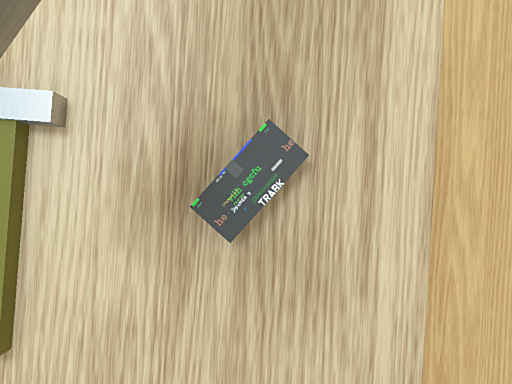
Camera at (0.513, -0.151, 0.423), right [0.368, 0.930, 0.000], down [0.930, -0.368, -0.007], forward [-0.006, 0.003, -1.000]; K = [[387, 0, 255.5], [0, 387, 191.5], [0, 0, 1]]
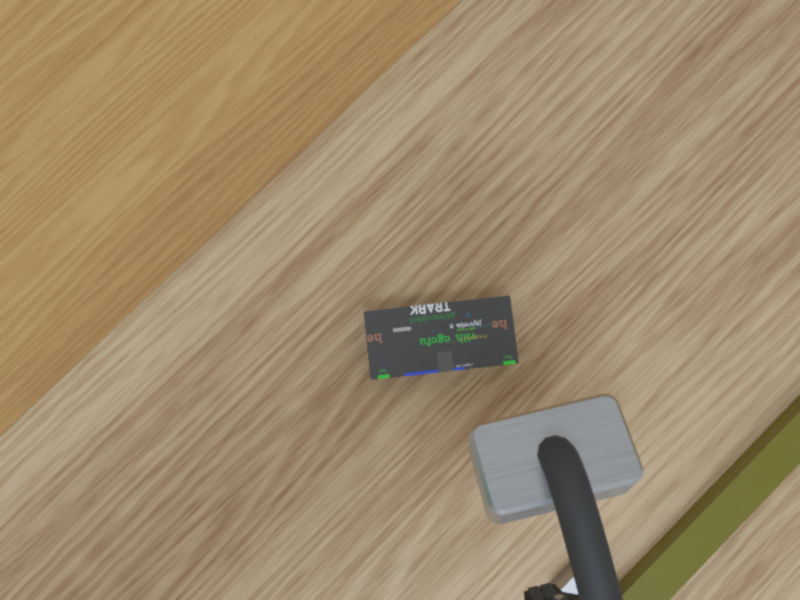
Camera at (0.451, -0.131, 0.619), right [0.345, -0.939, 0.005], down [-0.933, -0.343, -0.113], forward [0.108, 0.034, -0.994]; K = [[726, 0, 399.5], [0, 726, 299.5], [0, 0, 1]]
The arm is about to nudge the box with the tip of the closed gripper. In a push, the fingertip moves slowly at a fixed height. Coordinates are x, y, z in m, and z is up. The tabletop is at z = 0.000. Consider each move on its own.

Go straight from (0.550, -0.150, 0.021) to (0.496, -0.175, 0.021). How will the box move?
It slides, and turns clockwise by about 35° (seen from above).

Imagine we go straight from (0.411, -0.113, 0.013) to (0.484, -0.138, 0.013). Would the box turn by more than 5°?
Yes

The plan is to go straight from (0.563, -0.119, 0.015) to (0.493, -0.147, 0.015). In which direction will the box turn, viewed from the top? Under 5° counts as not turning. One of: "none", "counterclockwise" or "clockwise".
counterclockwise

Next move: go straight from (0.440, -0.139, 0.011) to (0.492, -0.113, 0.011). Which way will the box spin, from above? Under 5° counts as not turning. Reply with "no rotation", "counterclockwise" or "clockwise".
clockwise

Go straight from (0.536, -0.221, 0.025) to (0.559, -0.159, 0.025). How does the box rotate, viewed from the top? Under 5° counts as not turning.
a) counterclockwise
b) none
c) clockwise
a

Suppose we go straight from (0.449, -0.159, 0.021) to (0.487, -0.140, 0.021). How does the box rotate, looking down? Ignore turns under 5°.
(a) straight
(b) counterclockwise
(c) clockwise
c
